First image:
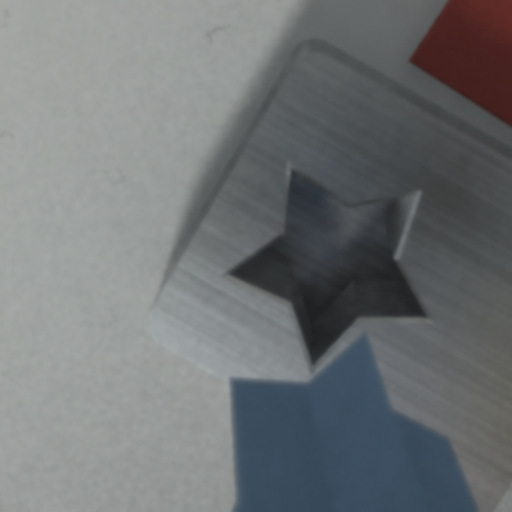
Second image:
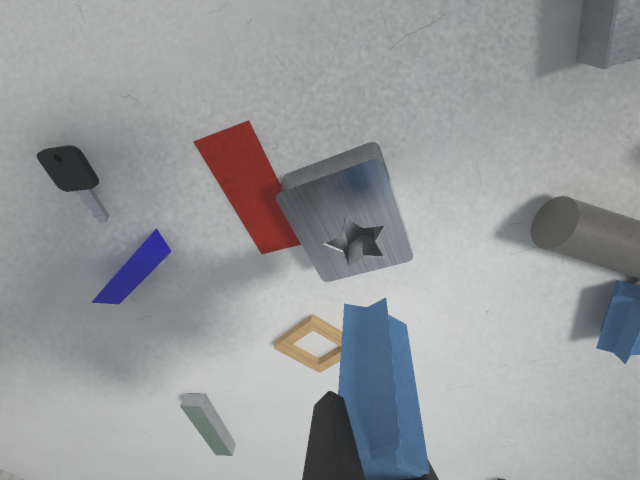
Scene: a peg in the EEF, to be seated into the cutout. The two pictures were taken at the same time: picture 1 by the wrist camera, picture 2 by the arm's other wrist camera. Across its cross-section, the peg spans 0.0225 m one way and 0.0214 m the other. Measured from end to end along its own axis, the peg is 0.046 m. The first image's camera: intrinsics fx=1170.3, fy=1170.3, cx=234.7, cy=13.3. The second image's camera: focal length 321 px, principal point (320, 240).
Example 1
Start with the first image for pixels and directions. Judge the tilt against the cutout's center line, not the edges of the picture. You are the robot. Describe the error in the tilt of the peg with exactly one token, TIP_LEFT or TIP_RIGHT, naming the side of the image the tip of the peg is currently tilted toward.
TIP_LEFT
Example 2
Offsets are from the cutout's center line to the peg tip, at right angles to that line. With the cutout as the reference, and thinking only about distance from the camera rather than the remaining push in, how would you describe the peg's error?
Further from the camera than the target
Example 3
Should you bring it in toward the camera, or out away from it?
In toward the camera
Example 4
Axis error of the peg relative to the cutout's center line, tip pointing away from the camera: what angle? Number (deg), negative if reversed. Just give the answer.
-3.3
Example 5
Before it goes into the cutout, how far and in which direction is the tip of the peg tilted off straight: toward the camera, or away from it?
3.3° toward the camera
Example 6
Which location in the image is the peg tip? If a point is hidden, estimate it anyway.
(327, 435)
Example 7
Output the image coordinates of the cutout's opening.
(335, 265)
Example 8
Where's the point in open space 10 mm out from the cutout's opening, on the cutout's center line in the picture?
(337, 289)
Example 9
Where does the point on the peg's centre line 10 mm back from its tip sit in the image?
(338, 490)
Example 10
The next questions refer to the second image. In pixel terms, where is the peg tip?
(371, 318)
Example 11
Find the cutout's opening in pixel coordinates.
(357, 243)
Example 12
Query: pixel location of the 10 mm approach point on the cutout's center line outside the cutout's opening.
(357, 257)
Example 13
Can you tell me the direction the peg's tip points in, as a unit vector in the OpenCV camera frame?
[0.11, -0.53, 0.84]
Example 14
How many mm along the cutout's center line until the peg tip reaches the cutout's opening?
43.9 mm
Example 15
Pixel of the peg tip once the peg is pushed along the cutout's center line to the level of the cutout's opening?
(366, 240)
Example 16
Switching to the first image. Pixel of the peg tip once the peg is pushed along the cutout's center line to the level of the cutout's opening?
(318, 291)
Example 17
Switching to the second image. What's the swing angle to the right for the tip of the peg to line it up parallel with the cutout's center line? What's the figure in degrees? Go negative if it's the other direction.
-1.4
